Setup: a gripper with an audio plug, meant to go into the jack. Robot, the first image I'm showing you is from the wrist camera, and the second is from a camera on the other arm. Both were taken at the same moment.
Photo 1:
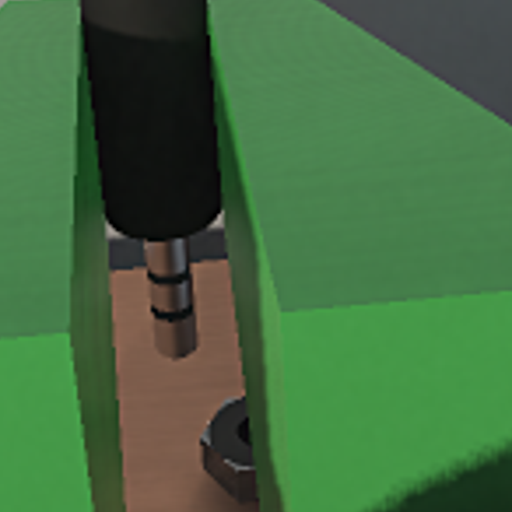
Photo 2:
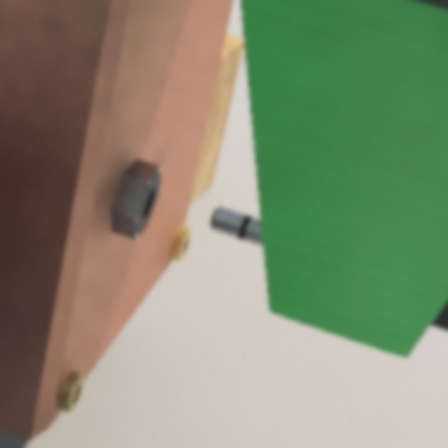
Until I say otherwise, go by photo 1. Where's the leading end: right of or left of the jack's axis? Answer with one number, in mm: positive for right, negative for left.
-6.3
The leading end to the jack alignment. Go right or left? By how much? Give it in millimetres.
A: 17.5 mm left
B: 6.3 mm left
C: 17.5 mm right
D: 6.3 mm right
D
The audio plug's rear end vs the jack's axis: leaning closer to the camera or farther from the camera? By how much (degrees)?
0°
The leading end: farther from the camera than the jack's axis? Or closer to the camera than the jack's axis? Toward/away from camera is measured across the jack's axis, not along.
farther
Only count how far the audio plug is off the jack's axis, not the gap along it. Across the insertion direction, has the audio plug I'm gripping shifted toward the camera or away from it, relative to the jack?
It has shifted away from the camera.
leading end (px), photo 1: (177, 349)
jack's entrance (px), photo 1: (262, 430)
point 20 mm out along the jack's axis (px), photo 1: (248, 231)
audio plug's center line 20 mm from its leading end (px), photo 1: (156, 141)
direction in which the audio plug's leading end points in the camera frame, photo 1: [0.10, 0.85, 0.52]
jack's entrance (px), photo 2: (148, 203)
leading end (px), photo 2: (212, 217)
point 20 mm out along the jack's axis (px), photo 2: (294, 251)
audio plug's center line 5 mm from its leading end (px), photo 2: (247, 228)
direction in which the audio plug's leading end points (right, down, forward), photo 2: [-0.93, -0.30, 0.20]
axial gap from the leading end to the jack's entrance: 7.4 mm
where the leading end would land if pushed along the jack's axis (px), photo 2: (160, 199)
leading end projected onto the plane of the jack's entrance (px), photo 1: (183, 419)
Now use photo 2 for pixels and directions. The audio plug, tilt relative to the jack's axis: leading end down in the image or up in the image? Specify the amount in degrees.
0°
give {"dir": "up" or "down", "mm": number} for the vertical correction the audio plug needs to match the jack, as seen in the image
{"dir": "down", "mm": 0.9}
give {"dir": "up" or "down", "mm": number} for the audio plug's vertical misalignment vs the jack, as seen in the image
{"dir": "up", "mm": 0.9}
